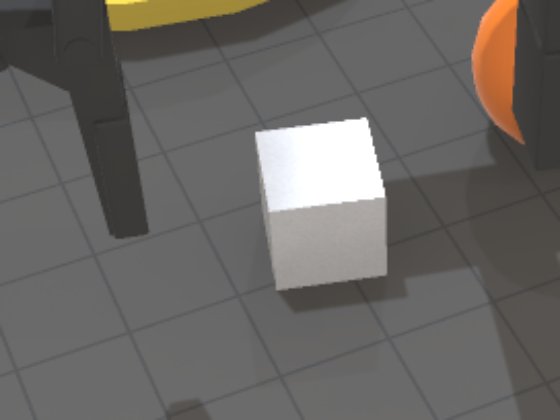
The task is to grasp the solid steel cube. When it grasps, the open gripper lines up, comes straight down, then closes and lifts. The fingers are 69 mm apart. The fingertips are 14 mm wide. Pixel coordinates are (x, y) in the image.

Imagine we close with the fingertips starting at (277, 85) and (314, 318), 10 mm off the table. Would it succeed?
Yes.
